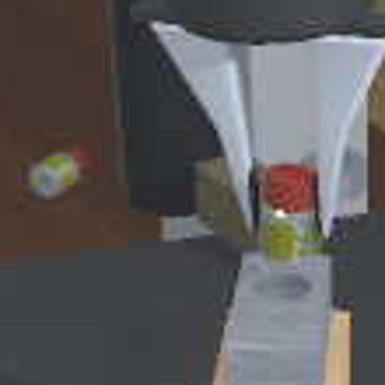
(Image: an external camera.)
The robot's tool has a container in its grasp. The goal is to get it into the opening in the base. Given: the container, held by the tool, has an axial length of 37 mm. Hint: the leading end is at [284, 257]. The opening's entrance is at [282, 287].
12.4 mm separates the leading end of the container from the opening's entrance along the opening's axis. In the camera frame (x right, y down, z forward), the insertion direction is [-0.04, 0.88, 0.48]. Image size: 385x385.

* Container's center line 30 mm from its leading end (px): [290, 190]
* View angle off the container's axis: 62 degrees
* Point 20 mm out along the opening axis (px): [281, 243]
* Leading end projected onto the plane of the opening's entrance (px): [284, 284]
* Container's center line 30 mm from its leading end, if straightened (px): [282, 190]
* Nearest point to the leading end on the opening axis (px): [281, 260]
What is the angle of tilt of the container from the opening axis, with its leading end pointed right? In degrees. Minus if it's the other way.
-6
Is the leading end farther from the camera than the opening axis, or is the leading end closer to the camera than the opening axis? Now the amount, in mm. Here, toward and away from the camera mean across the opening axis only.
Unclear from this view: somewhere between 8.0 mm closer and 5.0 mm farther. A closer look or another angle would help.
